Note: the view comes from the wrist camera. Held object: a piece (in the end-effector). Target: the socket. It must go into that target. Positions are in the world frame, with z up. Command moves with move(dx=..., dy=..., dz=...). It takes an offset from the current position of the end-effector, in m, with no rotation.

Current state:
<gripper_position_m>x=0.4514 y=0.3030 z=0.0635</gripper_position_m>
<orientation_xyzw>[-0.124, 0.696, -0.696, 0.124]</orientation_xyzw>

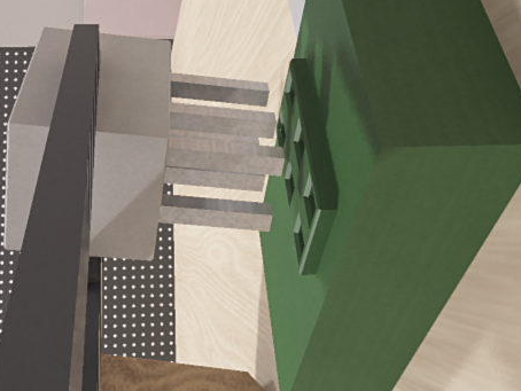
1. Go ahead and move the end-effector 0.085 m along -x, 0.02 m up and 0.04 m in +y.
move(dx=-0.0850, dy=0.0400, dz=0.0200)
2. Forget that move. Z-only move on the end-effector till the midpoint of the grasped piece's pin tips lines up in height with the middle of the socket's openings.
move(dx=0.0000, dy=0.0000, dz=-0.0039)
